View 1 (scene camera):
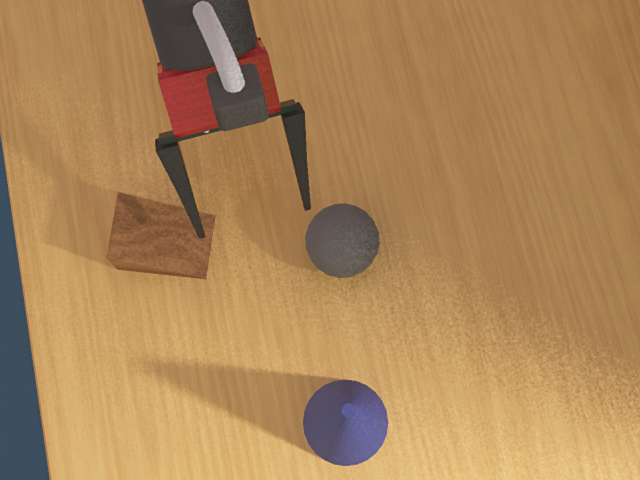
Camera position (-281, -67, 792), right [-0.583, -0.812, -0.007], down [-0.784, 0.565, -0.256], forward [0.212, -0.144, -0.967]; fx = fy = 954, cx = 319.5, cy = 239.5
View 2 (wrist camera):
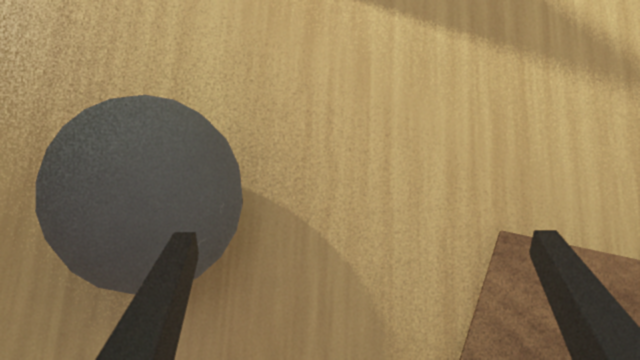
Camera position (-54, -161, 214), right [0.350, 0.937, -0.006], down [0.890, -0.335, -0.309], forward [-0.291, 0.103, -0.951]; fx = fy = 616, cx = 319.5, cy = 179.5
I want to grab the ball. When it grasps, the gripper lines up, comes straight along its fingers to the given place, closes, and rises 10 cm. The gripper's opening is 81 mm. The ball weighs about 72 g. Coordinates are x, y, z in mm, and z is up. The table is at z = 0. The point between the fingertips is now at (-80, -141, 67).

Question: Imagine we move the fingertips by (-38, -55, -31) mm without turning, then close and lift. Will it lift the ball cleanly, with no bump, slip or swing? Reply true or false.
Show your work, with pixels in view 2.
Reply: Open fingertips: (3, 211) and (273, 210)
Their height above the table: 36 mm
Way in: clear.
The fingers overlap it by 22 mm from their tips.
Width at the pads: 57 mm
Once gripped, the pads press on it about 15° from head-on.
Weight: about 72 g
Center of mass: (143, 194)
The pads can hold that.
Answer: true

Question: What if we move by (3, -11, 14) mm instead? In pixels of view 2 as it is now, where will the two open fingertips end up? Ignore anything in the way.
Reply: (139, 257) and (512, 255)

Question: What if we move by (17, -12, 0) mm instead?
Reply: (167, 329) and (516, 327)
